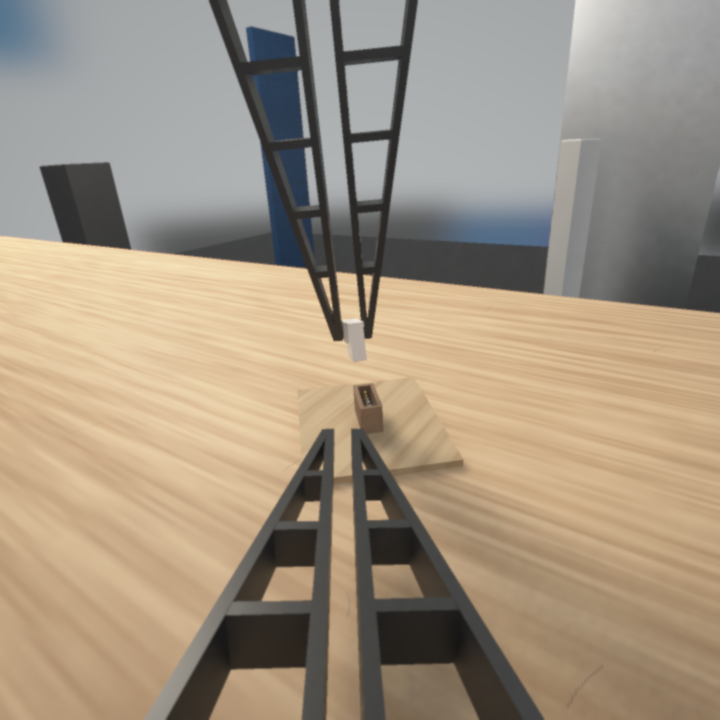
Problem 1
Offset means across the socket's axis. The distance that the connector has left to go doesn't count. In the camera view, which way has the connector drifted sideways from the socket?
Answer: To the left
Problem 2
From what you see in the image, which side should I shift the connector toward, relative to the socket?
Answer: The right
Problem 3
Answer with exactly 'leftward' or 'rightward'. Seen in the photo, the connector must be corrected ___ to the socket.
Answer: rightward
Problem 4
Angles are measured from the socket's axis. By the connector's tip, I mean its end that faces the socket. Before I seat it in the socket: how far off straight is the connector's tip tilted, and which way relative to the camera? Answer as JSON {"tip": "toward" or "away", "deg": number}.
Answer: {"tip": "toward", "deg": 14}
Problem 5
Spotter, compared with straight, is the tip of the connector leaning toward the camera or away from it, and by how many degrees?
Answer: Toward the camera, 14°
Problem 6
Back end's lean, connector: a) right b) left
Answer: b
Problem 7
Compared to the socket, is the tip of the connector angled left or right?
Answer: Right.
